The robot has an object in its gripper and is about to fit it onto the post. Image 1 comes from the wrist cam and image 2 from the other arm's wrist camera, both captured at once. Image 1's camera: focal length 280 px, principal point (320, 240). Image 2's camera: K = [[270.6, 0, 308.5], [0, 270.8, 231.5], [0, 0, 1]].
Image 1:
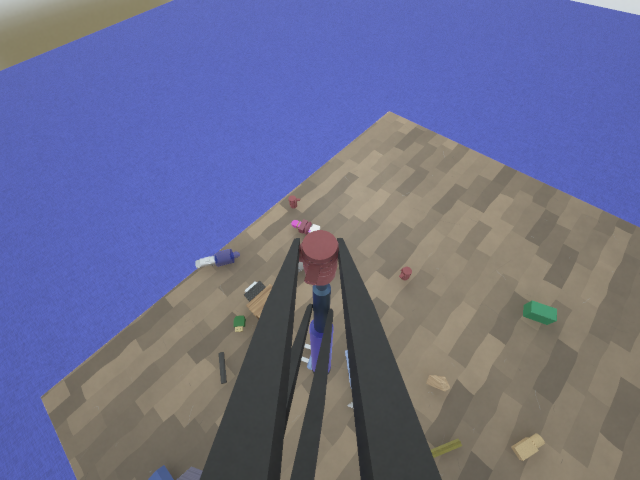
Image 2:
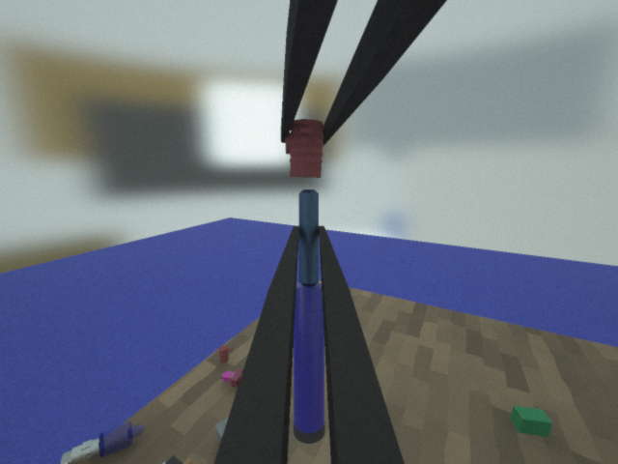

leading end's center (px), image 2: (305, 177)
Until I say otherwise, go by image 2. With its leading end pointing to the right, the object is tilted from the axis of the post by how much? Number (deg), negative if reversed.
-2
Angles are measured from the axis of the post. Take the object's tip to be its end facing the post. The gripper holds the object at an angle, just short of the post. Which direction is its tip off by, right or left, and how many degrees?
Left, 2 degrees
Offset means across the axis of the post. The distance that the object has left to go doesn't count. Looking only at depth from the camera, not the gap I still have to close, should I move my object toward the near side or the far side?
Toward the near side.
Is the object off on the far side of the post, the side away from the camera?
Yes
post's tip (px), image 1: (321, 285)
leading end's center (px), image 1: (320, 271)
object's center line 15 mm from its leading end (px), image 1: (320, 258)
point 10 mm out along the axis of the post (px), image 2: (308, 171)
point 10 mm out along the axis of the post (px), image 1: (321, 275)
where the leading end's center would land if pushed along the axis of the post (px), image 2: (305, 190)
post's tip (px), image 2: (308, 190)
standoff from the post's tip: 8 mm
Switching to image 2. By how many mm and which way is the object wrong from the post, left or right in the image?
2 mm left
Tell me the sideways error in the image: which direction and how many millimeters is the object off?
Left, 2 mm
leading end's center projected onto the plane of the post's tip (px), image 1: (320, 279)
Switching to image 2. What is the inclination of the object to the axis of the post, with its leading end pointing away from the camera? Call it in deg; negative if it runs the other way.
9
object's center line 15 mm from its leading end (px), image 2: (306, 148)
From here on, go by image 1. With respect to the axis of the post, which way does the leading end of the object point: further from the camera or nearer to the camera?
further
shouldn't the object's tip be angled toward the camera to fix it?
yes
